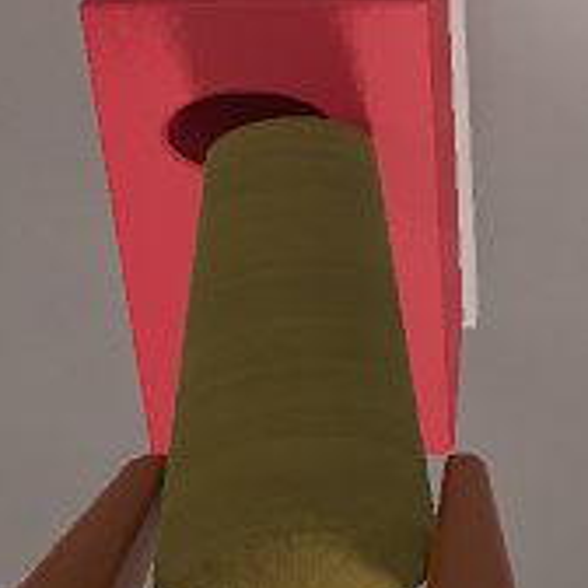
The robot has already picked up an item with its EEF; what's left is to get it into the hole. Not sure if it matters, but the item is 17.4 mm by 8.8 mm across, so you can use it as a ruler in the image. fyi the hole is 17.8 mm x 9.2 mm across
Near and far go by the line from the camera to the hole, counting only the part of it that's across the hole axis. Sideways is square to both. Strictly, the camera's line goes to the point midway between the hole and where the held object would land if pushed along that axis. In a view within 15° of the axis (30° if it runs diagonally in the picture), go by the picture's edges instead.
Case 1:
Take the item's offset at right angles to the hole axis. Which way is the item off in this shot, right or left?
It's off to the right.
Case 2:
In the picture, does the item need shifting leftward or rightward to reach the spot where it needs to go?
It needs shifting leftward.
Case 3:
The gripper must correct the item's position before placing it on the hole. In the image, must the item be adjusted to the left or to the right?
To the left
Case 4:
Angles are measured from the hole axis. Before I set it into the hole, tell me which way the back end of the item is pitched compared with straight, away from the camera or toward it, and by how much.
Toward the camera by 3.8°
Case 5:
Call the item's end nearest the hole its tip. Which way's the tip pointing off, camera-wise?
Away from the camera.
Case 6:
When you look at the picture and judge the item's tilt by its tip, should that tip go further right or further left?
The tip should go further right.
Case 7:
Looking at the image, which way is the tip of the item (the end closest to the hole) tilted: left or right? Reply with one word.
left
